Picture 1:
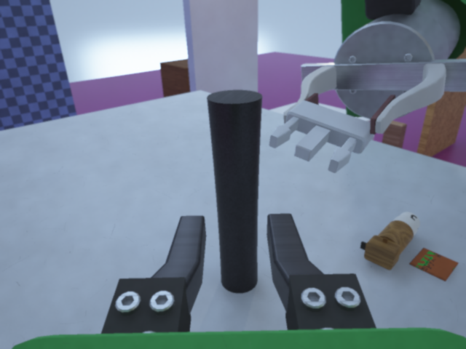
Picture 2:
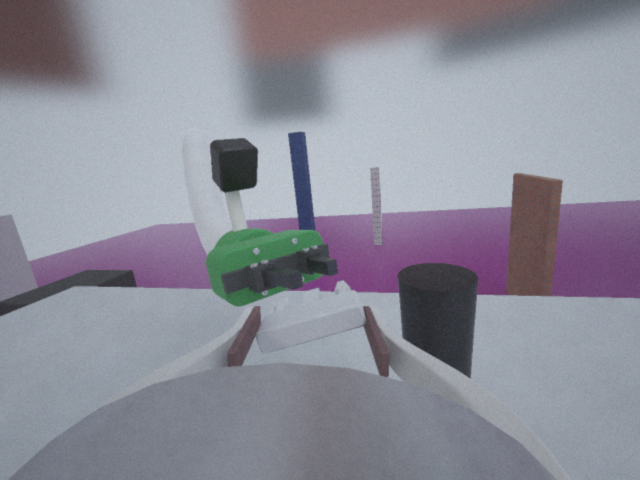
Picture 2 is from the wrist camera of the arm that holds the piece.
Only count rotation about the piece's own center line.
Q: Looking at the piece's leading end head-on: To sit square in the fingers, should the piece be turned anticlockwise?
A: yes
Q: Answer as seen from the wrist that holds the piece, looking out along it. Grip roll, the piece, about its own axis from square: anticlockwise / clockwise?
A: anticlockwise
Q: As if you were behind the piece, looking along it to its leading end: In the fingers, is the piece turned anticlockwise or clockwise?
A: anticlockwise
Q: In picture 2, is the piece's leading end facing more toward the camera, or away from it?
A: away
